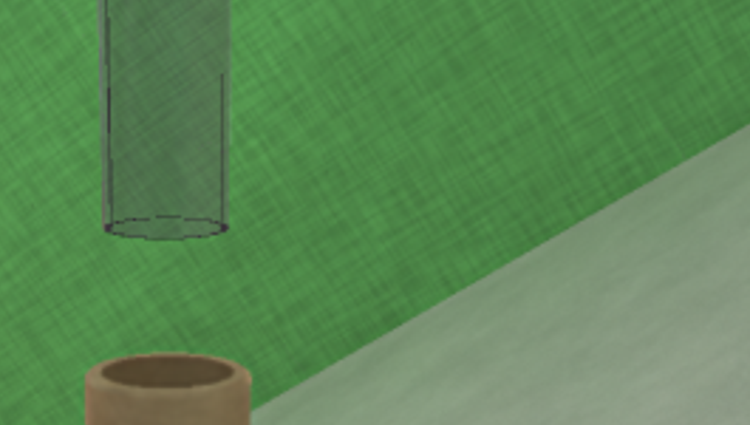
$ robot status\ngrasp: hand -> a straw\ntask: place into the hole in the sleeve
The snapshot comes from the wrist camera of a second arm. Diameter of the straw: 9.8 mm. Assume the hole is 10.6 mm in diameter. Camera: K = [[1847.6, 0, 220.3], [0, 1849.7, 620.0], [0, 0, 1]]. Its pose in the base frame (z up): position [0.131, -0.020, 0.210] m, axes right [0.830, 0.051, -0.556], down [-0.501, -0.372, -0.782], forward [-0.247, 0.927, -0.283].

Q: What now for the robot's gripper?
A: It's lined up and straight, so slide it straight in.
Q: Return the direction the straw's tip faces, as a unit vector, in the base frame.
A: [-0.56, 0.00, -0.83]
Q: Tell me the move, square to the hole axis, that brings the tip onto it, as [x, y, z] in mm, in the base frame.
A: [0.0, 0.0, 0.0]
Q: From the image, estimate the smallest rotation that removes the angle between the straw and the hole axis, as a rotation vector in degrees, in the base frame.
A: [0, 0, 0]
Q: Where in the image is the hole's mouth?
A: (167,371)
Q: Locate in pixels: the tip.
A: (166,227)
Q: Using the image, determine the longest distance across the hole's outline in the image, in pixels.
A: 133 px
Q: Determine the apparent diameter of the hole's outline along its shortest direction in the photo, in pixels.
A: 33 px
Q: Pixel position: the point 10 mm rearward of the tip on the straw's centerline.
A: (164,93)
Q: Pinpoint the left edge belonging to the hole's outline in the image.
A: (100,372)
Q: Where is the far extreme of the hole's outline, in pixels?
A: (167,355)
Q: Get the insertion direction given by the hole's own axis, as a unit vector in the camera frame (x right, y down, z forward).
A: [0.00, 0.93, 0.37]
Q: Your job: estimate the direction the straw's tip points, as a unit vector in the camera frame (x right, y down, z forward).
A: [0.00, 0.93, 0.37]
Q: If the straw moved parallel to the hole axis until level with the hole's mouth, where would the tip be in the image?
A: (167,371)
